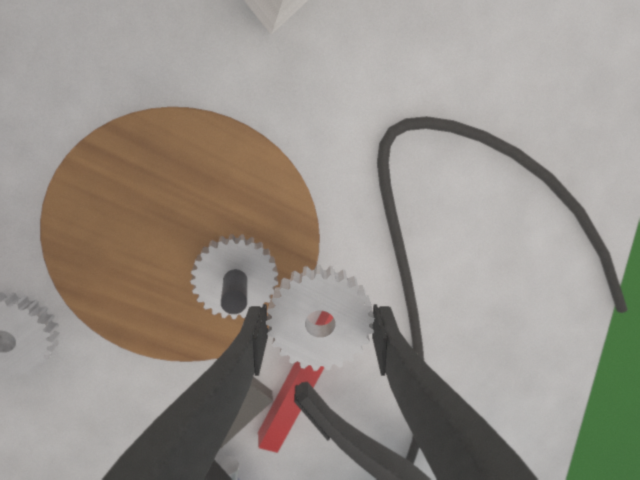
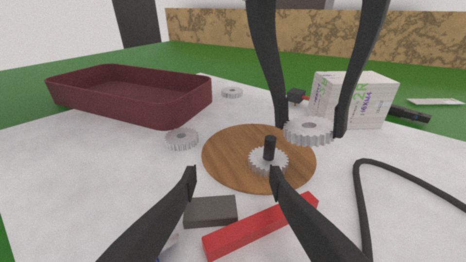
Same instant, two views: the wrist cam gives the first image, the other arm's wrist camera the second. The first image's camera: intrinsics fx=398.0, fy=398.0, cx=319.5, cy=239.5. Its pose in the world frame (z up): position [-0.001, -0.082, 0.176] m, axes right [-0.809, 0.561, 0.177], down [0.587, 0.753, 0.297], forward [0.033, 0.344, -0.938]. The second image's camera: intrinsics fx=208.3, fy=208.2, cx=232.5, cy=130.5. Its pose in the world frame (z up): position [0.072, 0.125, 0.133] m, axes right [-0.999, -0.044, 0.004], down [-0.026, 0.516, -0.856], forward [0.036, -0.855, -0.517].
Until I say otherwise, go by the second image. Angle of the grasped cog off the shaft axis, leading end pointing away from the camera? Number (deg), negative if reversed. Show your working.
If it were straight, the grasped cog would be seen about 60° from end-on
It's seen about 63° from end-on
Its rear end leans 63 - 60 = 3° farther from the camera, so its leading end points closer to the camera
Answer: -3
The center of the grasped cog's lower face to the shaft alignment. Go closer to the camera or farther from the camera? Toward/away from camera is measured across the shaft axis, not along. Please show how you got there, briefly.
The second image: leading end at [308, 135], shaft at [270, 137]
The first image: leading end at [320, 312], shaft at [234, 302]
Let g be the gap along the axis, d the offset away from the second image's camera, and s the offset to the right in the second image
s ≈ 29.5 mm
In the second image it looks 5.6 mm out along the axis: 0.84 g + 0.53 d - 0.05 s = 5.6
In the first image it looks 2.9 mm out along the axis: 0.44 g - 0.81 d - 0.4 s = 2.9
Solving: g = 14.8 mm, d = -10.1 mm
Answer: Farther
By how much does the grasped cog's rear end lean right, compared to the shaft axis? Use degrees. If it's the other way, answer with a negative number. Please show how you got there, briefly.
Leading end at [308, 135]
10 mm back along its center line: [309, 123]
If it were straight, that would be at [311, 123]
The difference has a component of 2.4 px left
At about 1.42 px/mm, that's 2.4 / 1.42 = 1.7 mm
Its rear end leans asin(1.7 / 10) = 10° that way, so its leading end points right
Answer: -10
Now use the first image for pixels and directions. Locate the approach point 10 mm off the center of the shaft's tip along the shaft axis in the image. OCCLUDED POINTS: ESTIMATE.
[233, 314]
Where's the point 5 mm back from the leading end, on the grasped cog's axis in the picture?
[320, 319]
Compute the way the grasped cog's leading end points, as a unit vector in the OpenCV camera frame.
[0.00, -0.30, 0.95]
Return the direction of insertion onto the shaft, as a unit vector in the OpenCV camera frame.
[-0.18, -0.30, 0.94]
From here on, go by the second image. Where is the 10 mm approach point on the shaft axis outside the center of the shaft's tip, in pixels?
[271, 128]
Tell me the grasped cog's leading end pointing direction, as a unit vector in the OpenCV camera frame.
[0.14, 0.90, 0.42]
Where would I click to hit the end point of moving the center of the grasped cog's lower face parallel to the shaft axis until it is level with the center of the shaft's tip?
[305, 150]
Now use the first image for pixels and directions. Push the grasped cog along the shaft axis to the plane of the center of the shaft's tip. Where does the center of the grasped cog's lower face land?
[313, 295]
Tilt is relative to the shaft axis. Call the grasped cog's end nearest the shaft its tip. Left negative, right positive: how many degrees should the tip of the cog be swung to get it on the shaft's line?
-10°
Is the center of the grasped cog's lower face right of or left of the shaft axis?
Right
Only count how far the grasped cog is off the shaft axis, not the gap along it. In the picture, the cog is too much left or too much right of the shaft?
Too much right
